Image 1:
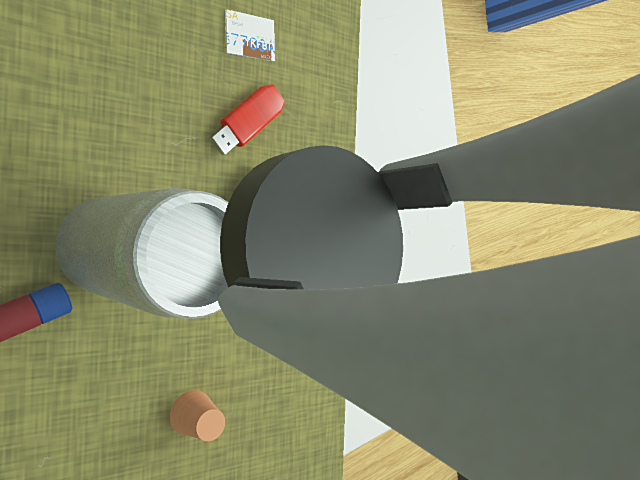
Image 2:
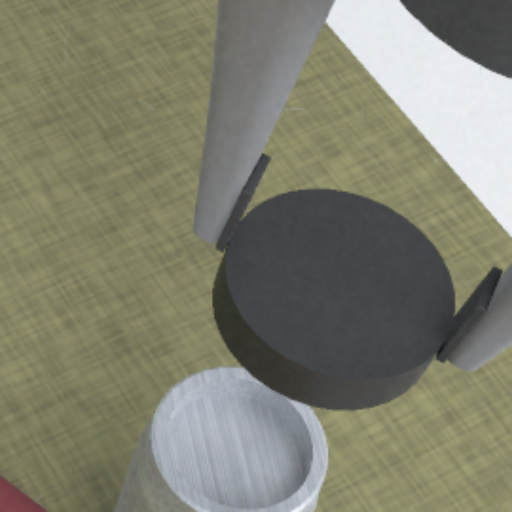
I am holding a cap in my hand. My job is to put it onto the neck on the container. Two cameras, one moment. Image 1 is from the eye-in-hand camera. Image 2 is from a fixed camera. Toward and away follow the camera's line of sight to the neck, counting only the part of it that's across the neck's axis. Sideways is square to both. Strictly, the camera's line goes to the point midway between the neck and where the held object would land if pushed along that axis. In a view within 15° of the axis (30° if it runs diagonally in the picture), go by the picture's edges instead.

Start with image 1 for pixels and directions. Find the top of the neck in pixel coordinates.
[197, 254]

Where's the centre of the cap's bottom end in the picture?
[303, 245]

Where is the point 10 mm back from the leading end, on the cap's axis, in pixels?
[325, 244]

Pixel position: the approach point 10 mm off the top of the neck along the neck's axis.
[210, 256]

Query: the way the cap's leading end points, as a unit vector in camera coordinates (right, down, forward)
[-0.60, 0.02, 0.80]

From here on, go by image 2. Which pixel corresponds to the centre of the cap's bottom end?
[323, 313]

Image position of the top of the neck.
[240, 442]

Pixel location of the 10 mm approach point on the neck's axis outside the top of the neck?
[248, 423]

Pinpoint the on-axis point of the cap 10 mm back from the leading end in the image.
[336, 287]

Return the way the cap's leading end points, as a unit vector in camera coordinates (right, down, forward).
[-0.08, 0.56, 0.82]

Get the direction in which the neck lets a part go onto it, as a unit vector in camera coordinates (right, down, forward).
[-0.05, 0.54, 0.84]

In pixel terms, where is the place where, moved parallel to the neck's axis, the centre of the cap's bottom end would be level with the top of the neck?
[261, 439]

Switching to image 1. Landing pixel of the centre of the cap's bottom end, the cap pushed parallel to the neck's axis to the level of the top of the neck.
[203, 239]

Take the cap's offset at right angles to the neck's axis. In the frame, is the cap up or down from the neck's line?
It's up from the line in the frame.

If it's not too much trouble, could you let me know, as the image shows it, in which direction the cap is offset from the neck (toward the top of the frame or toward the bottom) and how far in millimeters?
Toward the top of the frame, 5.4 mm

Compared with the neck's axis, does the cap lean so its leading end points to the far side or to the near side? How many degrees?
far side, 1°

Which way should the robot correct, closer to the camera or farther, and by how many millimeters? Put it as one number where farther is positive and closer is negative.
-1.5 mm

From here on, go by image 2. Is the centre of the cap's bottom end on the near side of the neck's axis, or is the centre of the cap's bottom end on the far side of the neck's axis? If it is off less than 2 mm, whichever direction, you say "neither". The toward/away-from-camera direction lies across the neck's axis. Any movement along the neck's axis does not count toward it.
far side

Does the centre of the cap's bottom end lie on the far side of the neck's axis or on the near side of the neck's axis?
far side
